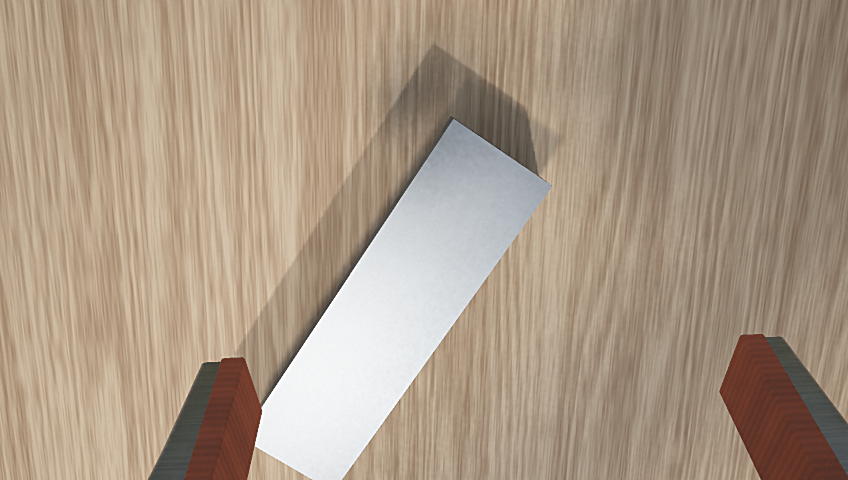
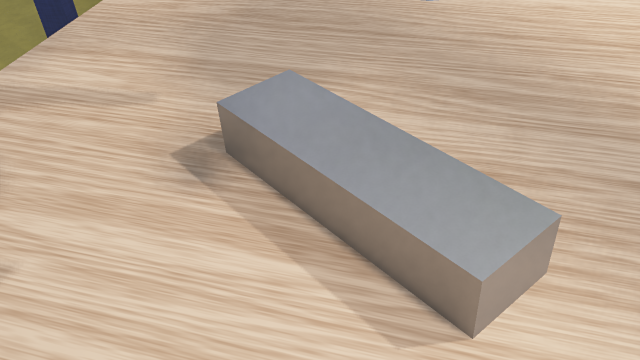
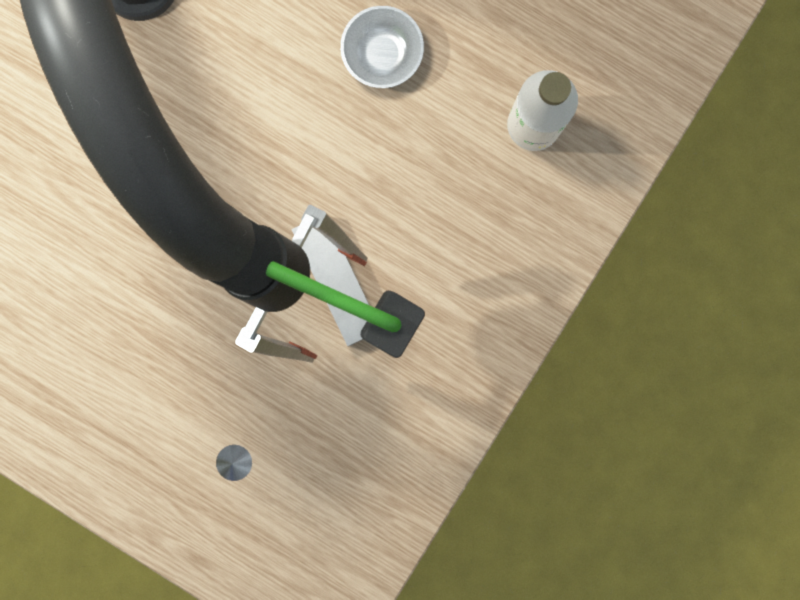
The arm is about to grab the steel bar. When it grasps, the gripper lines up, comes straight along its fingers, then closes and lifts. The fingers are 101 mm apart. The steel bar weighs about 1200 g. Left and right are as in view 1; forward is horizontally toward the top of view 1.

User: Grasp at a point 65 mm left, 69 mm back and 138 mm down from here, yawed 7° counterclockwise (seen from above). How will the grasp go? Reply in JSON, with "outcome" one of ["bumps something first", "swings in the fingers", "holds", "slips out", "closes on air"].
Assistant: {"outcome": "bumps something first"}
